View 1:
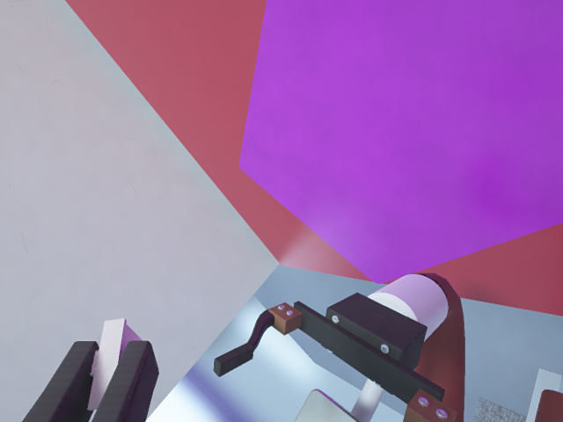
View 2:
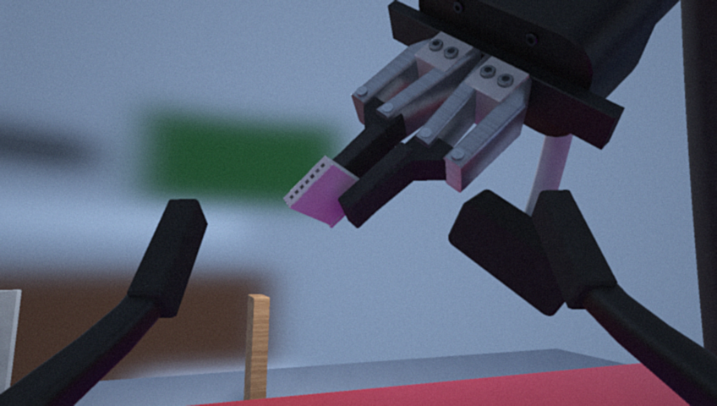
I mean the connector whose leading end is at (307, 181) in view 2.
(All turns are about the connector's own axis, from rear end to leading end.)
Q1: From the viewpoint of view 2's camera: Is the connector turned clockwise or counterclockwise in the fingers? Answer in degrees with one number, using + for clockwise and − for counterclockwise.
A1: 9

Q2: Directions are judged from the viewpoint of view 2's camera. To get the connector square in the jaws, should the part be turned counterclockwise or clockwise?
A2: Counterclockwise

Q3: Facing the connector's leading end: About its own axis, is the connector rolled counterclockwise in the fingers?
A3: No

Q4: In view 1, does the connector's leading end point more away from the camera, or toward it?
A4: Away

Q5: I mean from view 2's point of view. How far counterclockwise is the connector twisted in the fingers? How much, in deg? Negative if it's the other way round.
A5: -9
